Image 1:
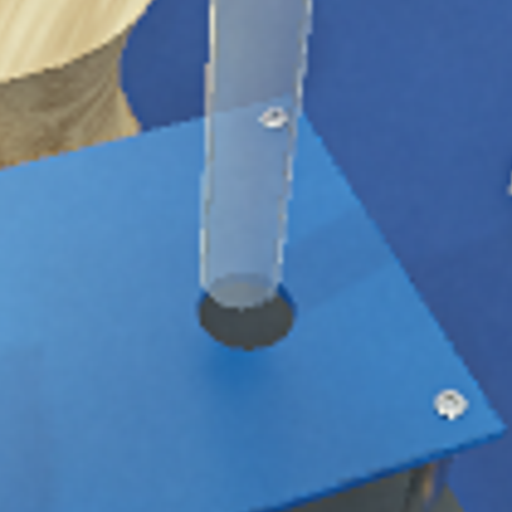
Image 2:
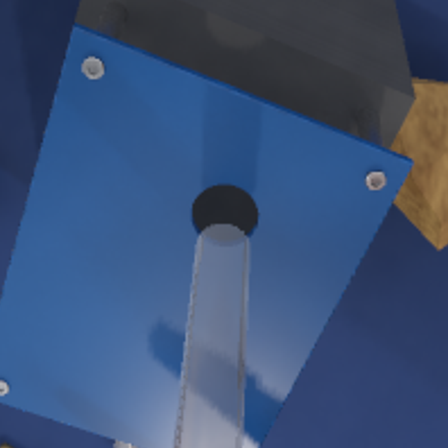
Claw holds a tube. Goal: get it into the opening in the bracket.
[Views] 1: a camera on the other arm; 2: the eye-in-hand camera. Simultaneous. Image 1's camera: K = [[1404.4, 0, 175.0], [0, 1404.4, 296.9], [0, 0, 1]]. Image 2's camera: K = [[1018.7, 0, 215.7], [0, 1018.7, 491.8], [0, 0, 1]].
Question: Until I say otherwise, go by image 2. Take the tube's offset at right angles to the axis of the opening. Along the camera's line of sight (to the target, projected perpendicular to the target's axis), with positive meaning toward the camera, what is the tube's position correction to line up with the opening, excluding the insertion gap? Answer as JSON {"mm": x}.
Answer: {"mm": 2.1}
